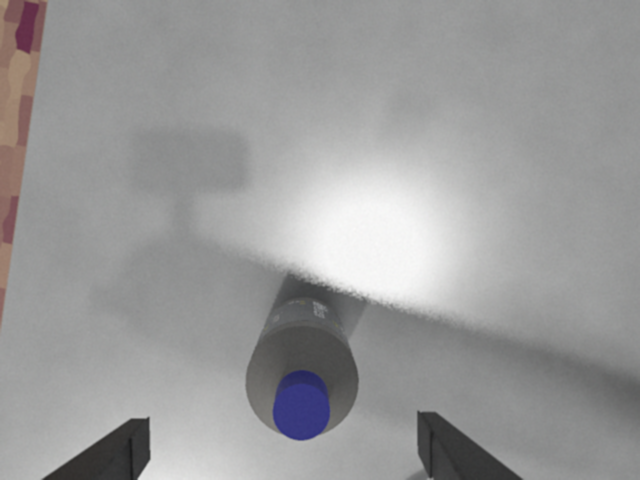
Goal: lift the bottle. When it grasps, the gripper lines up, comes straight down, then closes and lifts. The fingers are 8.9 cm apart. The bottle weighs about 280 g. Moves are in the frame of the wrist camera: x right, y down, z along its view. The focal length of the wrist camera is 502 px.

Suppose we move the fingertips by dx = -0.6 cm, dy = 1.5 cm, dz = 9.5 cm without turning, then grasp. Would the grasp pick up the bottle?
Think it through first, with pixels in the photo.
Open fingertips: (201, 394) and (371, 390)
Their height above the table: 13.0 cm
Way in: clear.
The fingers overlap it by 2.0 cm from their tips.
Width at the pads: 2.8 cm
Once gripped, the pads press on it head-on.
Weight: about 280 g
Center of mass: (302, 360), 0.3 cm horizontally from the middle of where it's gripped
The pads can hold that.
Answer: Yes.

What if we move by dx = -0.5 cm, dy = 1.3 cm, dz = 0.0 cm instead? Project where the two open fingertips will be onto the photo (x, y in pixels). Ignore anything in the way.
(134, 476) and (401, 470)

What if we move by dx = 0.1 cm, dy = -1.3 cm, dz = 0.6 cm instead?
(157, 393) and (415, 387)

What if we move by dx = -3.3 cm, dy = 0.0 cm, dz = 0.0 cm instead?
(49, 437) and (317, 431)

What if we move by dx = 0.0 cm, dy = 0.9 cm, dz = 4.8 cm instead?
(188, 413) and (395, 409)
